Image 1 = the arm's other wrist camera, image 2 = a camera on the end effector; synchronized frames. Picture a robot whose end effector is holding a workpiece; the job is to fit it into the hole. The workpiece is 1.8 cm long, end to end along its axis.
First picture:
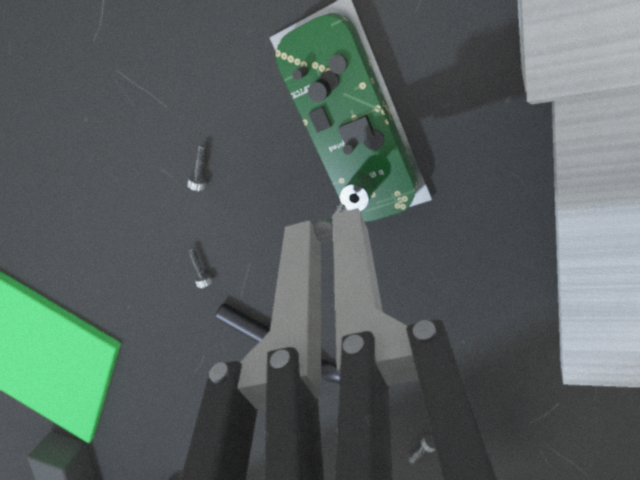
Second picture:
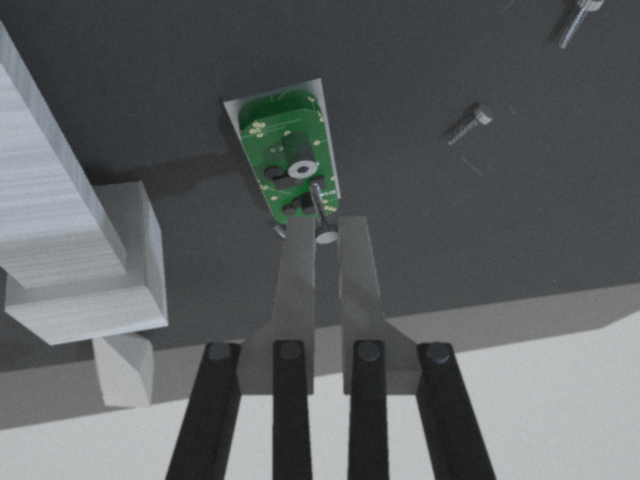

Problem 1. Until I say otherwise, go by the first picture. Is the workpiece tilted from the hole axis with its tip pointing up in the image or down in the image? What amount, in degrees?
0°

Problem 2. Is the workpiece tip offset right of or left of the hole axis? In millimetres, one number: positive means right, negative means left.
-2.1

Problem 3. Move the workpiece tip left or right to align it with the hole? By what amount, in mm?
2.1 mm right

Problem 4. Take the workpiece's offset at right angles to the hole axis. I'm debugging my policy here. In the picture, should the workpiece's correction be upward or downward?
Upward

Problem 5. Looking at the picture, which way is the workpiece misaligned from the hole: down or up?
Down
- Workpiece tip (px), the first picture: (342,207)
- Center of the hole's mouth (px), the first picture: (354,198)
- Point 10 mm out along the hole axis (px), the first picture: (346,211)
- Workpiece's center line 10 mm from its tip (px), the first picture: (332,220)
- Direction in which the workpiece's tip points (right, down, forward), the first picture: [0.33, -0.46, 0.83]
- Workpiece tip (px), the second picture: (314,186)
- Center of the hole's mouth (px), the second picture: (302,169)
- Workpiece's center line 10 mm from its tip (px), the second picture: (321,214)
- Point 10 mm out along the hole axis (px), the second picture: (309,196)
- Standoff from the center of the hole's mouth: 6.6 mm
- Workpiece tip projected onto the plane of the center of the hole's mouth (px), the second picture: (309,168)
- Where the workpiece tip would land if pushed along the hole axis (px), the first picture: (347,199)
